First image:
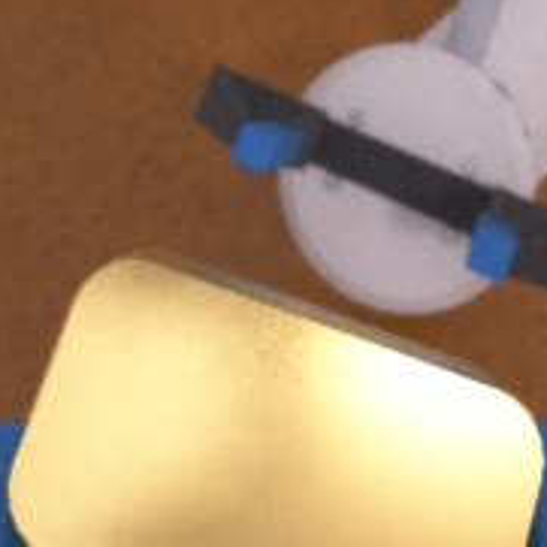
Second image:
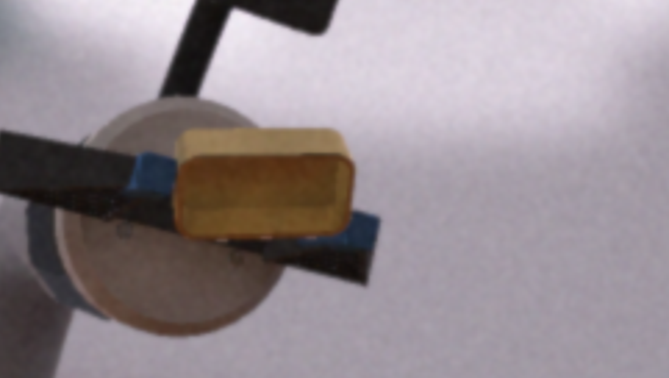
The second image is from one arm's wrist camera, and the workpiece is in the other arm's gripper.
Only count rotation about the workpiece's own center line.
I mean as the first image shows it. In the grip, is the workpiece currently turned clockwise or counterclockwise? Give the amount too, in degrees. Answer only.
19° clockwise
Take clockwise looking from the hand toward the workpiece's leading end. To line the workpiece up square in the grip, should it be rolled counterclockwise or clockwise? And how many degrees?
19° counterclockwise
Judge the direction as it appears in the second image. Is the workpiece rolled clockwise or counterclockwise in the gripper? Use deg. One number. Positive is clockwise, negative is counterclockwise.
-19
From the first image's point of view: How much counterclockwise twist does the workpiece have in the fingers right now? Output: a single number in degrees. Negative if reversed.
-19
